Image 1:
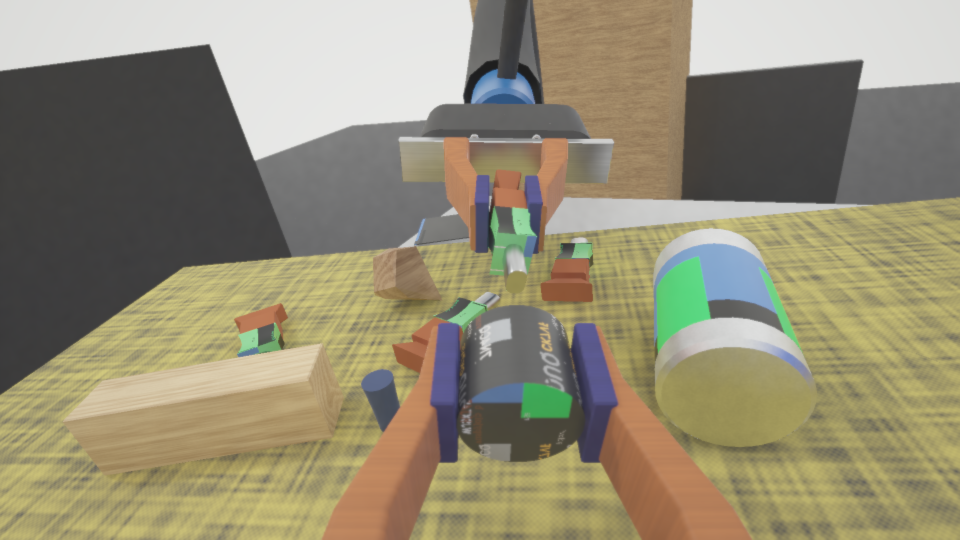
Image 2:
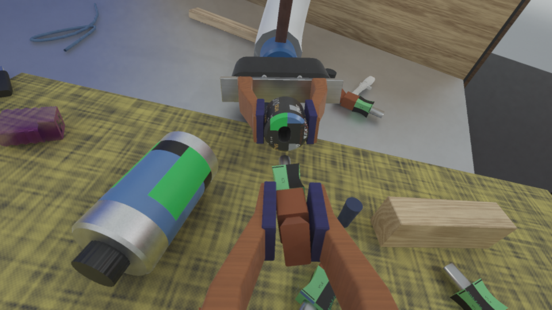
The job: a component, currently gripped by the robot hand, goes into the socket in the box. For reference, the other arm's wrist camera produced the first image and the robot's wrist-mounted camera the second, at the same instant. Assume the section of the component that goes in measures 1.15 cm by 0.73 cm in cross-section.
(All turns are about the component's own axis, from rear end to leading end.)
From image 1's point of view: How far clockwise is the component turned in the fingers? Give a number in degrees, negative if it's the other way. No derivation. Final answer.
+8
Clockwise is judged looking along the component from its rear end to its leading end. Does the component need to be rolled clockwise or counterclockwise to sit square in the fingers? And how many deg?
Clockwise, 8°
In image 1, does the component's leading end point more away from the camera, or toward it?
Toward
